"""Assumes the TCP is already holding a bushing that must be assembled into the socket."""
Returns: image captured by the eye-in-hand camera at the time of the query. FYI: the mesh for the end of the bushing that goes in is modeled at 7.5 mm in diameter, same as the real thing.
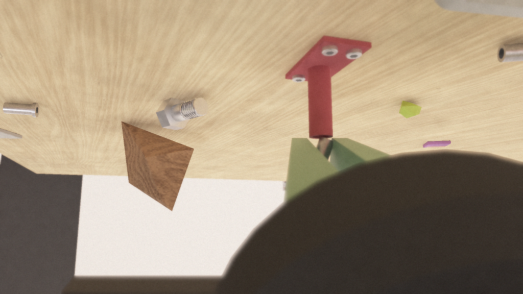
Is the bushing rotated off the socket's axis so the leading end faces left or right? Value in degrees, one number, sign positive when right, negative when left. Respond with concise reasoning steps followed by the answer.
Leading end at (327, 139)
10 mm back along its center line: (320, 159)
If it were straight, that would be at (327, 160)
The difference has a component of 7.4 px left
At about 2.13 px/mm, that's 7.4 / 2.13 = 3.5 mm
Its back end leans asin(3.5 / 10) = 20° that way, so its leading end points right
Answer: 20
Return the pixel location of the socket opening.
(320, 136)
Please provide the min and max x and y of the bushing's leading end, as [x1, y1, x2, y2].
[319, 137, 334, 142]
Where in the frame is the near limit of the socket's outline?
(320, 135)
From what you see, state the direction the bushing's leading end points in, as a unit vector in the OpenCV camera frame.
[0.34, -0.93, 0.09]
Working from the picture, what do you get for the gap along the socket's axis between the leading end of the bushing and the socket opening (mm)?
1.4 mm
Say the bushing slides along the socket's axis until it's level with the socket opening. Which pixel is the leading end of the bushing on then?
(326, 136)
